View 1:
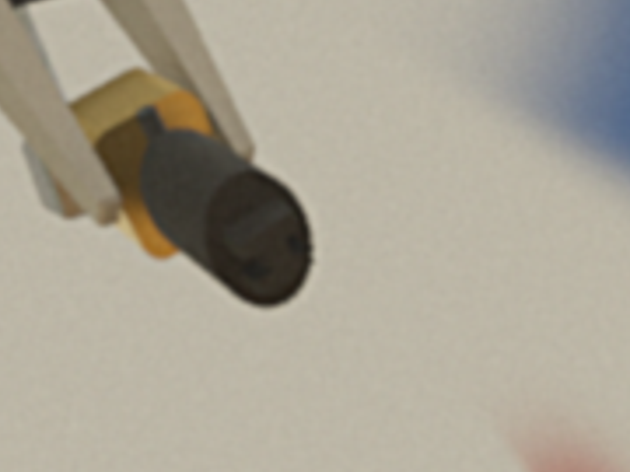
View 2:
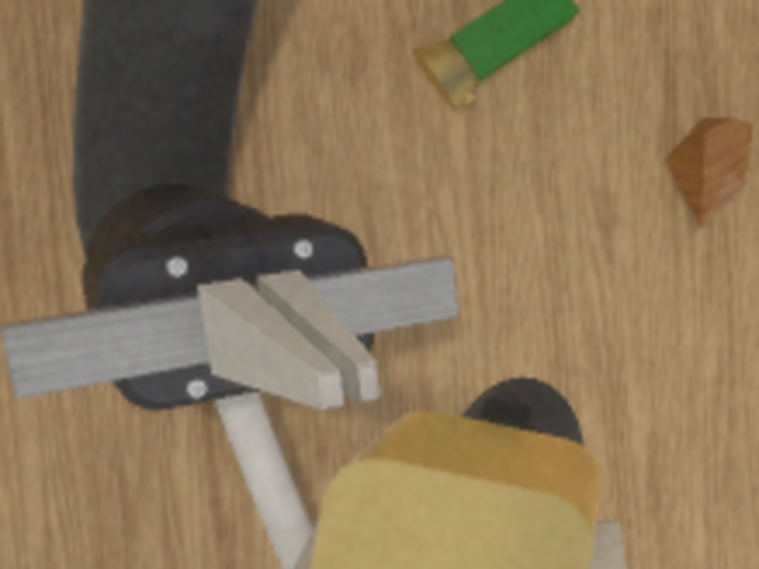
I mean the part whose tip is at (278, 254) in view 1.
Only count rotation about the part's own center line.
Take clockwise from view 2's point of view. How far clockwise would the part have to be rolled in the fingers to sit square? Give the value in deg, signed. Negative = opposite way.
-12
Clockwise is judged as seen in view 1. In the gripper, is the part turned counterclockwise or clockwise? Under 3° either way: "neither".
counterclockwise
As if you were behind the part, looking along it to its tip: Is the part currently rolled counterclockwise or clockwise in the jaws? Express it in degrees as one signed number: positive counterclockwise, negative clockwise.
-12
